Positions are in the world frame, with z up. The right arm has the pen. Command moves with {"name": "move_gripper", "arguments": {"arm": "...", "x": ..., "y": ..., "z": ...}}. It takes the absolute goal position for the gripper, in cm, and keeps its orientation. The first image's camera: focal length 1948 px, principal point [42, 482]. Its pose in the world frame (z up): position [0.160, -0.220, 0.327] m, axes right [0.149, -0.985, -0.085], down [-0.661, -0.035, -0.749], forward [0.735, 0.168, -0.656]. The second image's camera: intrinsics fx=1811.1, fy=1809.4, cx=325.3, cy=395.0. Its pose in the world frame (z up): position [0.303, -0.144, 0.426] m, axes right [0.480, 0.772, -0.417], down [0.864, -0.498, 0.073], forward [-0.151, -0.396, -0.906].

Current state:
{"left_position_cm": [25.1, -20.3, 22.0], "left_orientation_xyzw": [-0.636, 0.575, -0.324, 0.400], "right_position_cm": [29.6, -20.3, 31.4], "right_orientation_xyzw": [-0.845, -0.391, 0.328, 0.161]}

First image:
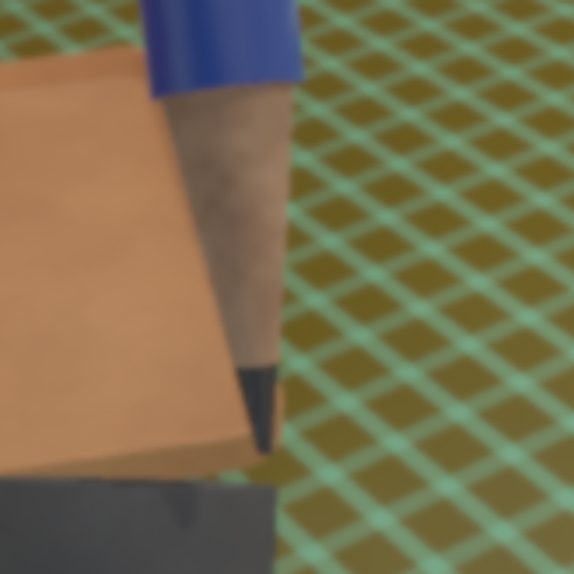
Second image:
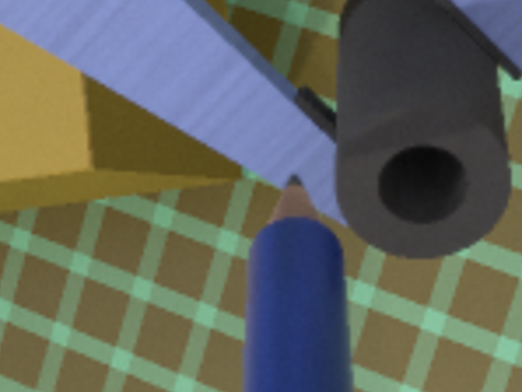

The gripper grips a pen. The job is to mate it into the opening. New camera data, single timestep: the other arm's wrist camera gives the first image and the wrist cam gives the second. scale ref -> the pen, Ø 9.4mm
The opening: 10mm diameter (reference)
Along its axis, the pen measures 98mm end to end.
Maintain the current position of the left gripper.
{"name": "move_gripper", "arguments": {"arm": "left", "x": 25.1, "y": -20.3, "z": 22.0}}
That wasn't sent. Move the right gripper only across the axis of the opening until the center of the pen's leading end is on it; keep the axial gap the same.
{"name": "move_gripper", "arguments": {"arm": "right", "x": 30.4, "y": -19.4, "z": 30.7}}
